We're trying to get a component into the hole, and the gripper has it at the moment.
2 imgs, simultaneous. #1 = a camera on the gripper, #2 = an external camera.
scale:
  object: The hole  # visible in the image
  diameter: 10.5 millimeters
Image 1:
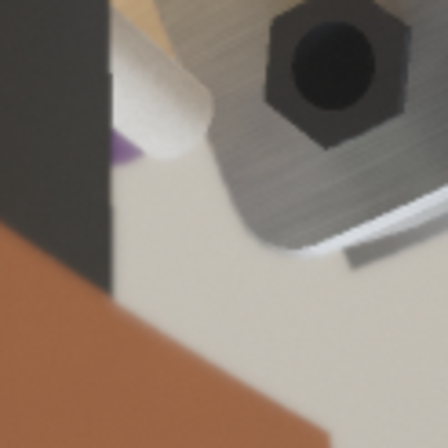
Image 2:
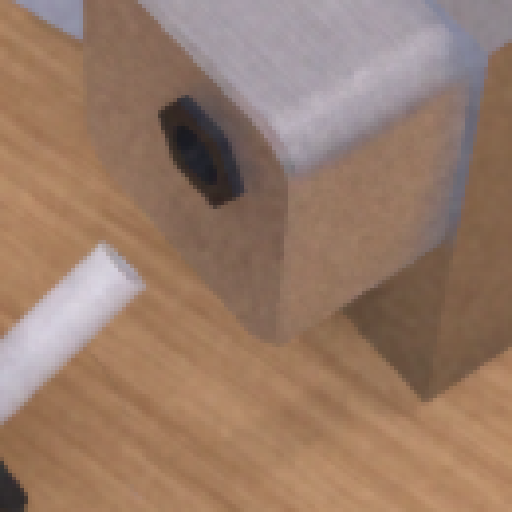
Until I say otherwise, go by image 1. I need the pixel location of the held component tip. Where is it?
[176, 121]

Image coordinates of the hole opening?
[333, 65]

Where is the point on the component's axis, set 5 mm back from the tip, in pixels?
[149, 97]

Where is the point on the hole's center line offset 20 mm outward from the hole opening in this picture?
[257, 64]

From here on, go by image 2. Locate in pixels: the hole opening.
[195, 155]

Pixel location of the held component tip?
[123, 265]

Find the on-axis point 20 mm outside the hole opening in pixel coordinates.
[88, 220]

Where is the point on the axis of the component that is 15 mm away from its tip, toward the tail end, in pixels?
[50, 335]

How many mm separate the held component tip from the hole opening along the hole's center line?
21.2 mm

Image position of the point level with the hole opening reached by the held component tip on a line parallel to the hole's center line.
[238, 194]

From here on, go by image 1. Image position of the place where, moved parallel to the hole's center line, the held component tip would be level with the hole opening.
[264, 117]

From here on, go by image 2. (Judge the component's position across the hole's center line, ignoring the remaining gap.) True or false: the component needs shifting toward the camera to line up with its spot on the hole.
False

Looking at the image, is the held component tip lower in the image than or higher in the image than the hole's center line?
lower

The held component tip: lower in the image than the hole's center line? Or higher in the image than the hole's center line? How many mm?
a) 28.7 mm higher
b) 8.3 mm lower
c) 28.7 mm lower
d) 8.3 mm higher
b

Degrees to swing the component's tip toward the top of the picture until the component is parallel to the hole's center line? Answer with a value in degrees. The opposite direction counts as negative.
-12

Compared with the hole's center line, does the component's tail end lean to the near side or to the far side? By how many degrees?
29 degrees to the far side
